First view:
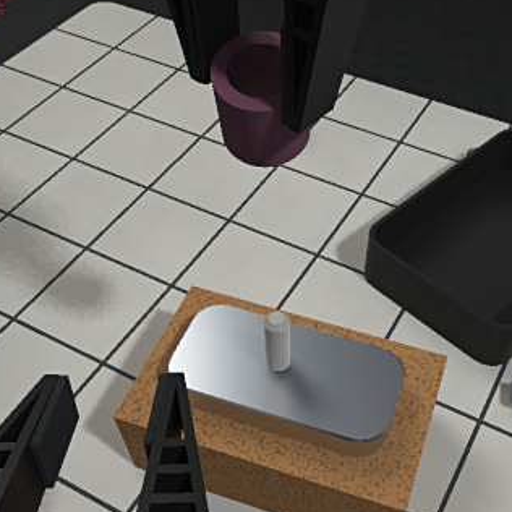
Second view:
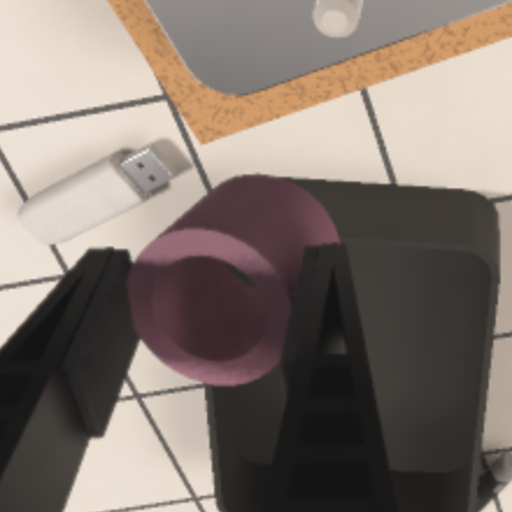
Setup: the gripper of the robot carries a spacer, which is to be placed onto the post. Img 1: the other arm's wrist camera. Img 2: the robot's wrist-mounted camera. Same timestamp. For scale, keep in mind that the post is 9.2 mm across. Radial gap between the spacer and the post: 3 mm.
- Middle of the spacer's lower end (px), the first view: [266, 130]
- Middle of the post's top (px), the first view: [276, 318]
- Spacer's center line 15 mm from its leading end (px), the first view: [262, 88]
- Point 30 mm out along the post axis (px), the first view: [274, 258]
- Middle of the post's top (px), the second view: [334, 21]
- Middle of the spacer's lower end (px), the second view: [266, 245]
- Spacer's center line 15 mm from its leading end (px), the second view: [226, 290]
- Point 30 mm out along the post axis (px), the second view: [315, 94]
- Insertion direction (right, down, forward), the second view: [-0.03, -0.58, 0.82]
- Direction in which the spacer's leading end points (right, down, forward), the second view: [0.13, -0.37, 0.92]
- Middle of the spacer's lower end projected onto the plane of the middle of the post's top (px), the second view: [330, 14]
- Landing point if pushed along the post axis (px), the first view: [274, 322]
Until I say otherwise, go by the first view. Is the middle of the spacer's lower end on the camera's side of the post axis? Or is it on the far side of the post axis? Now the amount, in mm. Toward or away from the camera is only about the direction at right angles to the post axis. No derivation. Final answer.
2 mm to the camera's side
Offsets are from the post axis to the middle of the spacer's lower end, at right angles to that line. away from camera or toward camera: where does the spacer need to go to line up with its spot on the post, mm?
away from camera, 2 mm
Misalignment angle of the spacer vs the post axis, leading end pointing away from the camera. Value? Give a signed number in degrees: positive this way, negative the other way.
+16
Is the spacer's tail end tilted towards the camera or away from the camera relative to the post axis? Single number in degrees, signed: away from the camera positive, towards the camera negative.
-16
